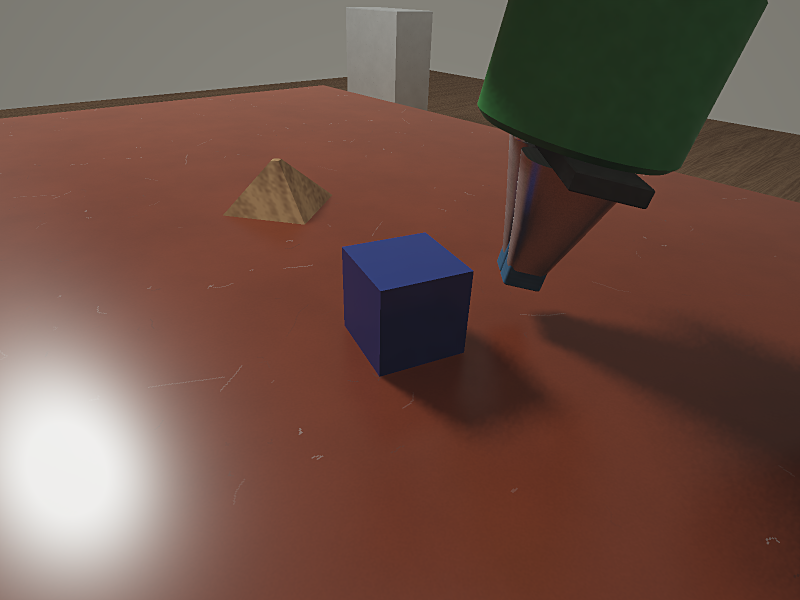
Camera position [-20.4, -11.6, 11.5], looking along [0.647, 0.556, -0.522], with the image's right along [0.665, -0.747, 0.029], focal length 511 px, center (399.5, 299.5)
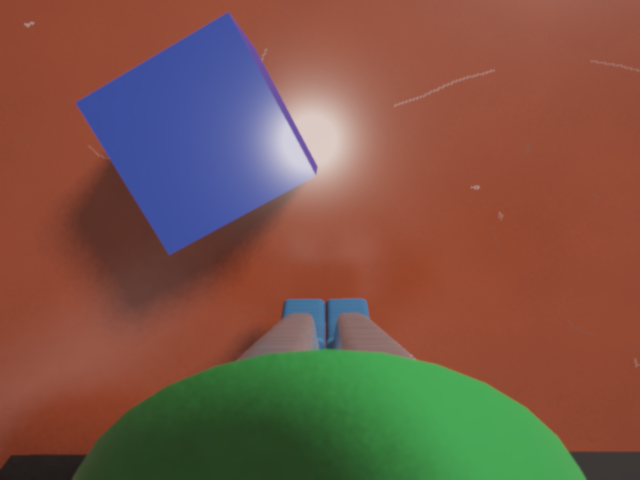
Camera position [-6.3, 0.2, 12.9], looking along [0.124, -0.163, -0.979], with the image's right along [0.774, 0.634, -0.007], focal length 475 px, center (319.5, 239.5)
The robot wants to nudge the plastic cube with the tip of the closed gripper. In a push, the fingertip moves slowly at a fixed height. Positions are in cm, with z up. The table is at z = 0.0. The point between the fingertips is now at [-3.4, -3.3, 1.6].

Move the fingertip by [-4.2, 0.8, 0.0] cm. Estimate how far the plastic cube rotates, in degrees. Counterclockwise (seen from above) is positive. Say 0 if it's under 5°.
-29

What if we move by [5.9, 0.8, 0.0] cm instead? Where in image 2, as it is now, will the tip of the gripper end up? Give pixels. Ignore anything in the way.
[516, 436]
